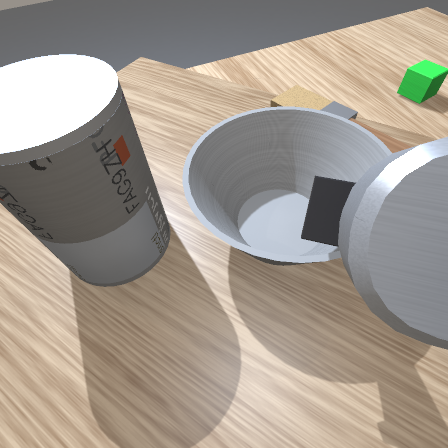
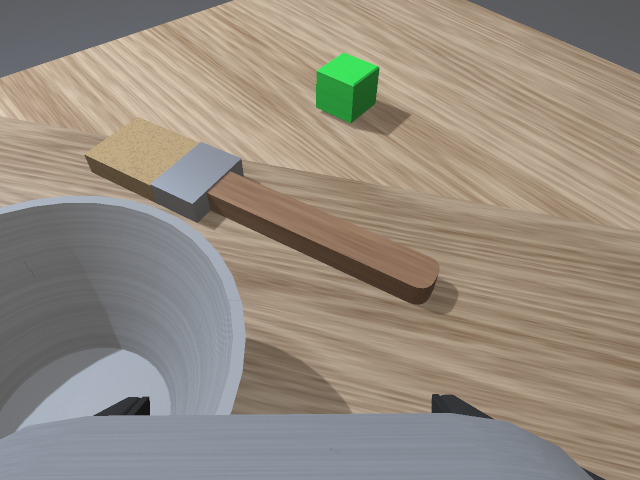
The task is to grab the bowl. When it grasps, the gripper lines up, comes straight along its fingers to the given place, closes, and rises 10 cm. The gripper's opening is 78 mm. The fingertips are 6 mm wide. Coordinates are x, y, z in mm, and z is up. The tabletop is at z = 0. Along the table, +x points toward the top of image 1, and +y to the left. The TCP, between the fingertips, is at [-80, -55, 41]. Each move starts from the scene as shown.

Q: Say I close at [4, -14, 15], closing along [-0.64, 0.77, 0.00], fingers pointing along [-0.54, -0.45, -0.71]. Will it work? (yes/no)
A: no

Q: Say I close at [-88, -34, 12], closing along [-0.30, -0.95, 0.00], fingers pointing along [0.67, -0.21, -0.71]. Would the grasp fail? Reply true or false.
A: true
